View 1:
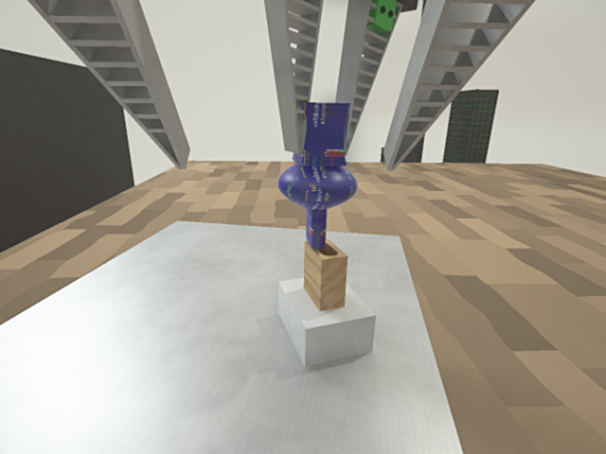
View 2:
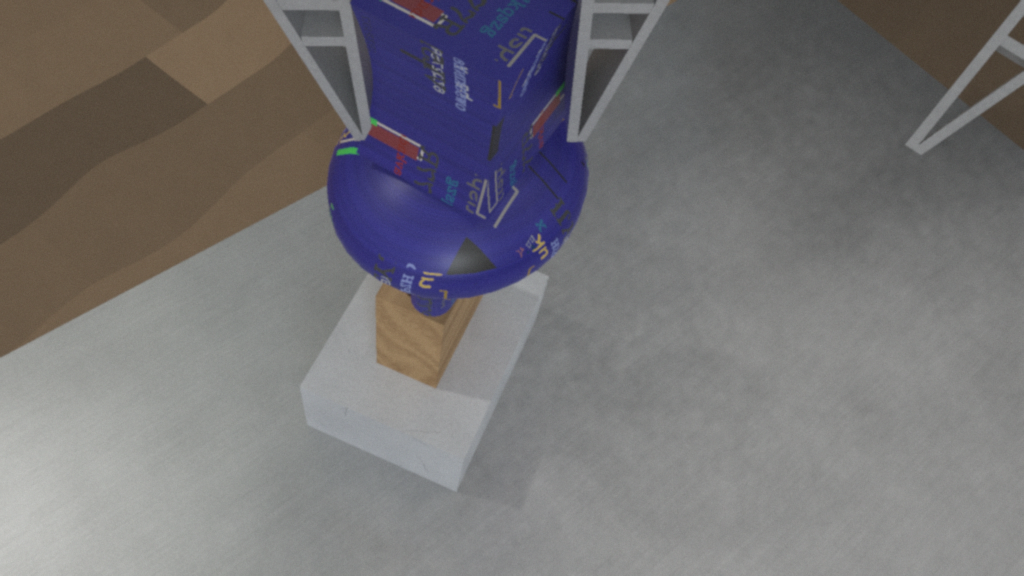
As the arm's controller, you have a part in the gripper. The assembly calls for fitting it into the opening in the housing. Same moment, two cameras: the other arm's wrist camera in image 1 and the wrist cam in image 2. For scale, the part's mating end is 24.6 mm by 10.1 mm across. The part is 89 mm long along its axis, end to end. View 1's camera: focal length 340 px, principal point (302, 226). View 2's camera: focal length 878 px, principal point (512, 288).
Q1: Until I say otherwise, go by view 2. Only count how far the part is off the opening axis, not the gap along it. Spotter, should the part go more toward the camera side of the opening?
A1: No
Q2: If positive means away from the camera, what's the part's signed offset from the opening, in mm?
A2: -6.7 mm
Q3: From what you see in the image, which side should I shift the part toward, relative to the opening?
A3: The left
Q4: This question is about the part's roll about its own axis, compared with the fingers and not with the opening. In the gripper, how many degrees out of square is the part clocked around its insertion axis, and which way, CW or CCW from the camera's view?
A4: 30° CW
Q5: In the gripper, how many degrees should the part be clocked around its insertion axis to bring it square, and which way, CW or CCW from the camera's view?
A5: 30° CCW
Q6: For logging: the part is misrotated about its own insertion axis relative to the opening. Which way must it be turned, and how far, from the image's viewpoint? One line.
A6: counterclockwise 7 degrees
